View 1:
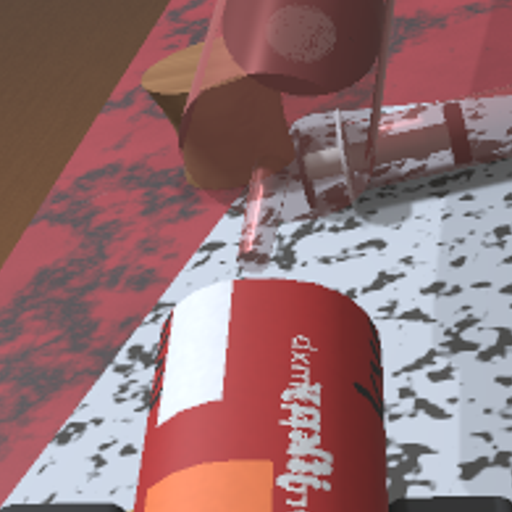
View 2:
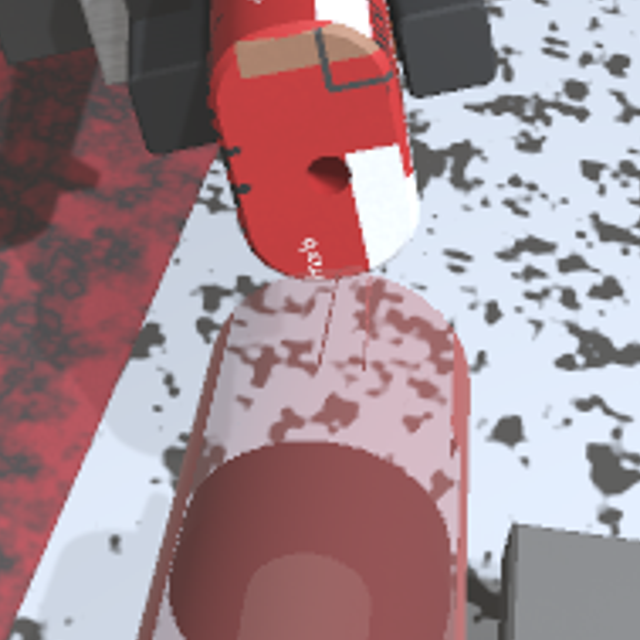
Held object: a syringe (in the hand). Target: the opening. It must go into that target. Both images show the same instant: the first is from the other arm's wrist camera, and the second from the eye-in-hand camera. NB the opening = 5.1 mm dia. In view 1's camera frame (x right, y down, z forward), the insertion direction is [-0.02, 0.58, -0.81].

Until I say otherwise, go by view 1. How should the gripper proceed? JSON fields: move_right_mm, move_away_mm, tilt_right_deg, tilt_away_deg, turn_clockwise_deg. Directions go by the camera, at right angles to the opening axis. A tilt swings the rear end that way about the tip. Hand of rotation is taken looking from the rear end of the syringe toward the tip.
{"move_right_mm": 1.9, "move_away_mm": 0.8, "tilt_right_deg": -6, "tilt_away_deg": 7, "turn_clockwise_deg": 0}
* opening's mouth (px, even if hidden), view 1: [260, 418]
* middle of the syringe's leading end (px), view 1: [252, 262]
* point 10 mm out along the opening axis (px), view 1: [264, 343]
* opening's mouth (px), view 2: [328, 175]
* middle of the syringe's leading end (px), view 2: [353, 279]
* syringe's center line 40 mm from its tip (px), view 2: [317, 538]
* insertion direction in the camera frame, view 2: [-0.05, -0.59, 0.80]
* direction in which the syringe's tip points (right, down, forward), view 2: [0.07, -0.52, 0.85]
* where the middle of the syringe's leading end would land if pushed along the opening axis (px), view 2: [343, 165]
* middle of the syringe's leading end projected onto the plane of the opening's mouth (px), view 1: [240, 410]
